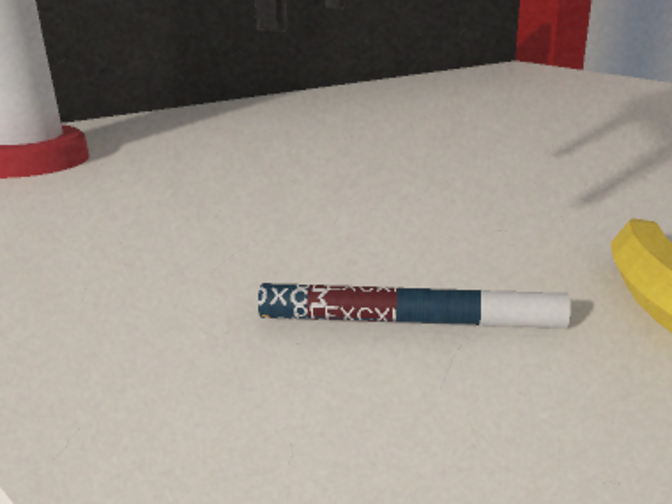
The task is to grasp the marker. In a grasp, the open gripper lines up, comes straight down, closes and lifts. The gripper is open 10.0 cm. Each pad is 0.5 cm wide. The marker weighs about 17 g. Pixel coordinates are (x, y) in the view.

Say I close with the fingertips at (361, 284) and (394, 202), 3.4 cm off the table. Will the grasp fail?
Yes
